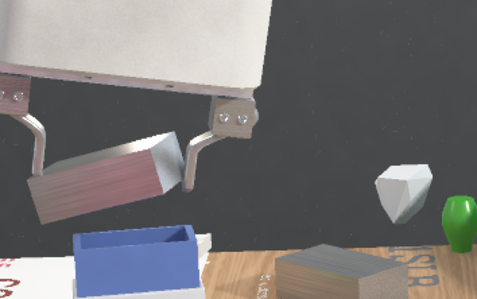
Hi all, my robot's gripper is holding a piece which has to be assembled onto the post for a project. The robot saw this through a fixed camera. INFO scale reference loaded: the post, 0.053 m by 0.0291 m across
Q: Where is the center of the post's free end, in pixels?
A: (134, 237)
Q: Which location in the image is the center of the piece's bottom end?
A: (115, 199)
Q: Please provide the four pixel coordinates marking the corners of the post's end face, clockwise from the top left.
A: (72, 234), (191, 224), (197, 240), (73, 250)
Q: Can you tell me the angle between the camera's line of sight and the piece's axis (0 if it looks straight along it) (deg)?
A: 82
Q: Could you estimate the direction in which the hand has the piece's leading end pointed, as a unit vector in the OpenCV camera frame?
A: [0.28, 0.95, 0.16]
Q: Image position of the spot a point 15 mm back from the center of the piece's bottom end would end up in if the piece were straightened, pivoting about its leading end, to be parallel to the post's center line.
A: (113, 166)
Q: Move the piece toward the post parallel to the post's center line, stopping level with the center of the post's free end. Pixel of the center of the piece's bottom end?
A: (118, 238)
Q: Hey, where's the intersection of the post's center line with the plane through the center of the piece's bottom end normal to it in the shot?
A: (131, 198)
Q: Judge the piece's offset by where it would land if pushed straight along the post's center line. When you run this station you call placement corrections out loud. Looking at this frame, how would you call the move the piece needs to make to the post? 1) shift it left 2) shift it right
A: 2
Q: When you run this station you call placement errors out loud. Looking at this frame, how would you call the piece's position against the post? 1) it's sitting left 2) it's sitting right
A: 1
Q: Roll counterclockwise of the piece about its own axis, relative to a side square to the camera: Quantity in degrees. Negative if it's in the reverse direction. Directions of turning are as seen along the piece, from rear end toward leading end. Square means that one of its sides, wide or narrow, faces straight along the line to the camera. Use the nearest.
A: -23
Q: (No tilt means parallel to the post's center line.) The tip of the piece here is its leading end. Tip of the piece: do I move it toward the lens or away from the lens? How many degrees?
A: Away from the lens, 5°
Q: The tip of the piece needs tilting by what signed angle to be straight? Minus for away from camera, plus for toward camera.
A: -5°
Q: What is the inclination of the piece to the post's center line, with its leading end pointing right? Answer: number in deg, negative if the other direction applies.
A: 13
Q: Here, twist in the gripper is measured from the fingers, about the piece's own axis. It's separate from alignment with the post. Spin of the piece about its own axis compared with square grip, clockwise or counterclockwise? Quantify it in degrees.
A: 24° clockwise
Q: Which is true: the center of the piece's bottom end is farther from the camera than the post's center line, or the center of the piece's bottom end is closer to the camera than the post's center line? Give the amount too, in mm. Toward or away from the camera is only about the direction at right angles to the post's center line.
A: Unclear from this view: probably between 7.0 mm closer and 3.0 mm farther. I'd look again from closer, or from another side.
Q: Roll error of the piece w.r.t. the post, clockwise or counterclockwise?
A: clockwise
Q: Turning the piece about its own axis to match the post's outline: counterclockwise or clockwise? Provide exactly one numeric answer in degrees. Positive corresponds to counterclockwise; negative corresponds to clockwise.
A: 22
